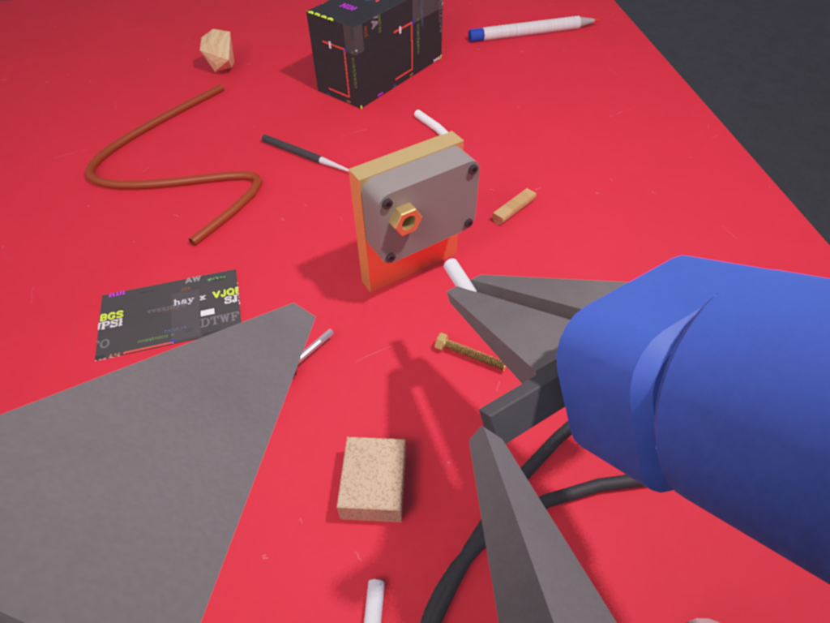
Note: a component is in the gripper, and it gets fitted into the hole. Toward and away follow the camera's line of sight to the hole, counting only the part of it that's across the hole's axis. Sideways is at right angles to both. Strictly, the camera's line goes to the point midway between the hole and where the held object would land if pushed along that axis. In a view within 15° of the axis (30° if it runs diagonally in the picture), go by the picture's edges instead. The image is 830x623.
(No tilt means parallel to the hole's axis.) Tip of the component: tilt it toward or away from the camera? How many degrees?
Toward, 5°

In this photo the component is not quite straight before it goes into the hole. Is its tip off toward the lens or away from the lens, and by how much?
Away from the lens, 5°

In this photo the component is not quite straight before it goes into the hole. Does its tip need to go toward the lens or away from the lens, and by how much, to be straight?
Toward the lens, 5°

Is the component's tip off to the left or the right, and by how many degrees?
The right, 8°
